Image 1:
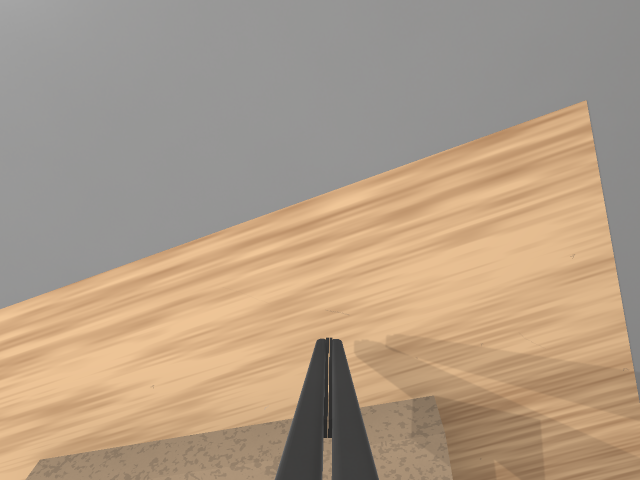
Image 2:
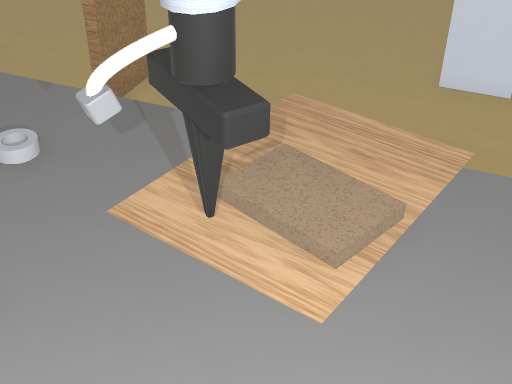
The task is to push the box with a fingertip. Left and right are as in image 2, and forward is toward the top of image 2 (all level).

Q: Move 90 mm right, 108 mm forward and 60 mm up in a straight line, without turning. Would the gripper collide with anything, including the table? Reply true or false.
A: false
